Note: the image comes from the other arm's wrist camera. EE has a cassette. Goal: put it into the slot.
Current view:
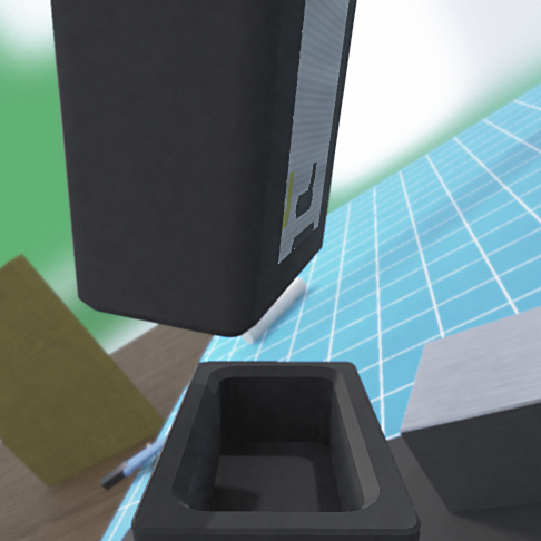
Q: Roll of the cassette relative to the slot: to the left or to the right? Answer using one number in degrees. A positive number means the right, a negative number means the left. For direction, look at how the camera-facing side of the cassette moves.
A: -15
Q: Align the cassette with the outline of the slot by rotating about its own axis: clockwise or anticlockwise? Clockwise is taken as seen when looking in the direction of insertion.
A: Anticlockwise
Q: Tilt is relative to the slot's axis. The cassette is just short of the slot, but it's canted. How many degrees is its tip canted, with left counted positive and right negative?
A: +5°
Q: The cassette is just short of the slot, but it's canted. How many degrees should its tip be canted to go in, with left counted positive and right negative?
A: -5°
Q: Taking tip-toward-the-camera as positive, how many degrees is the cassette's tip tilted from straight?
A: -7 degrees
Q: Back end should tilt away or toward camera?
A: away
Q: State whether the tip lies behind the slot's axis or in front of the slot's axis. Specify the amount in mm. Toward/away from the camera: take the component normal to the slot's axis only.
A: 2.4 mm behind
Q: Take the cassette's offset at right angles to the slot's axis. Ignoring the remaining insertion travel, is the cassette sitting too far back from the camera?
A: Yes.
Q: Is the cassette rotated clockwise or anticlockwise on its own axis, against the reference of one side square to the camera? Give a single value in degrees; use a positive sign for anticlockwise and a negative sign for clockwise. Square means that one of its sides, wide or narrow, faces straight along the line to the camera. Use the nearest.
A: -19
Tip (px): (224, 274)
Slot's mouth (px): (275, 418)
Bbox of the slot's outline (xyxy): [181, 368, 370, 503]
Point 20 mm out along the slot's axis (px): (275, 255)
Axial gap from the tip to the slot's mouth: 17.6 mm
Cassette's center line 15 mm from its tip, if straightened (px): (219, 129)
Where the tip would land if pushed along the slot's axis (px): (229, 411)
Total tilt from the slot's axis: 9 degrees
